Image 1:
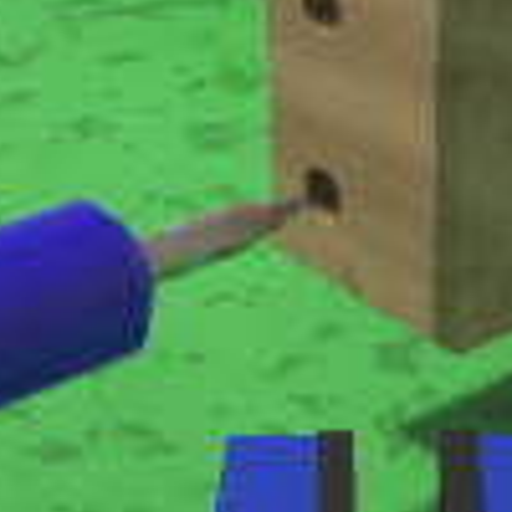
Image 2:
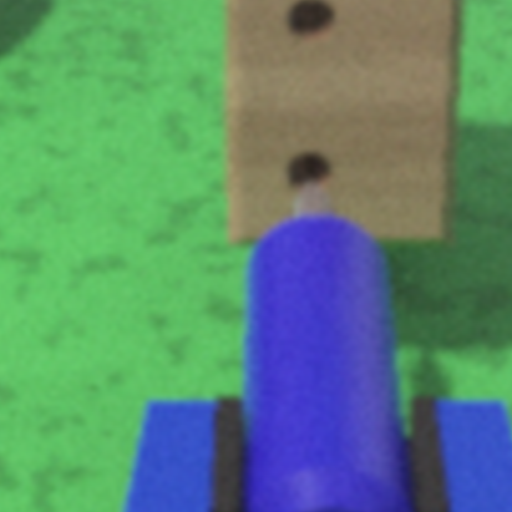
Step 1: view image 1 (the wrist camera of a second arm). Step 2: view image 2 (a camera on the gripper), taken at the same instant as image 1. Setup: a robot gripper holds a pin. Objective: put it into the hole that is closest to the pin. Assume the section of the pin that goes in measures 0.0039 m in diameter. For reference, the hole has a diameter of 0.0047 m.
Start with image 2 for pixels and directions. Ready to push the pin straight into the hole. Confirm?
Yes. It's lined up and straight, so guide it straight in.
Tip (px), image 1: (303, 203)
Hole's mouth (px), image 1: (322, 195)
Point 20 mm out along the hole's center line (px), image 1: (117, 272)
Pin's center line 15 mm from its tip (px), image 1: (150, 260)
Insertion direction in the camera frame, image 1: [0.78, -0.32, 0.55]
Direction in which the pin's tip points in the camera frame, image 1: [0.77, -0.32, 0.55]
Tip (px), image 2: (311, 181)
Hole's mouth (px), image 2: (309, 173)
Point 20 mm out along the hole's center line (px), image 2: (313, 269)
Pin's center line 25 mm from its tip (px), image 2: (318, 307)
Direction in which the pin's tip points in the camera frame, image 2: [0.00, -0.50, 0.87]
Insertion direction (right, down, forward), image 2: [0.00, -0.50, 0.87]
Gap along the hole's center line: 2.1 mm
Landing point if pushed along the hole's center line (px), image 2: (311, 172)
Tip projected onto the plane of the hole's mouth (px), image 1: (324, 195)
